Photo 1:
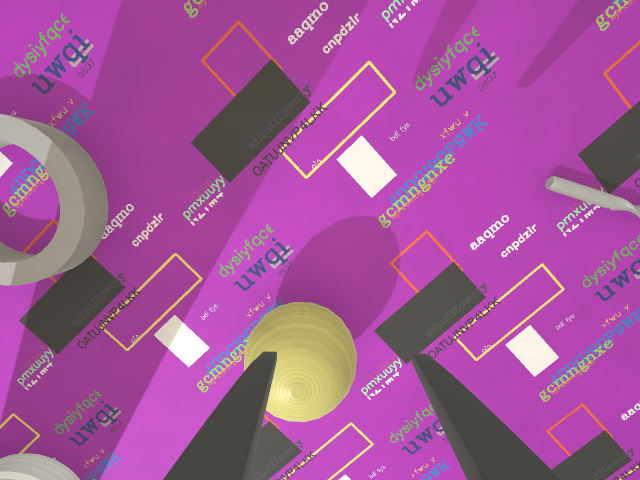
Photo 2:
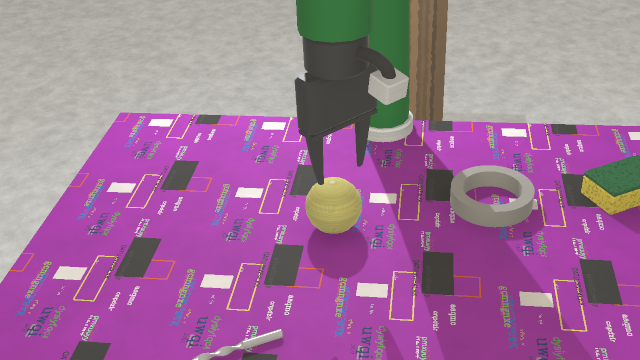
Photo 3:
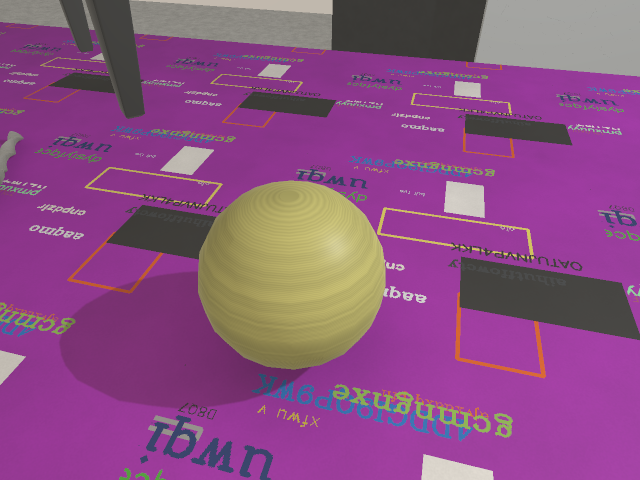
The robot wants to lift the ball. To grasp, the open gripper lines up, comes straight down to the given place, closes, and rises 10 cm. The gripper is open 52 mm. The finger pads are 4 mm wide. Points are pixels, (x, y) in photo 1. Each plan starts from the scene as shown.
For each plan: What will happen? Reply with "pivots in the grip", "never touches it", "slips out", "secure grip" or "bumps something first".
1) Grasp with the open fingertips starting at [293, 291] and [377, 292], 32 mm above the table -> never touches it
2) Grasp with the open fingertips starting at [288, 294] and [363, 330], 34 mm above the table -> slips out
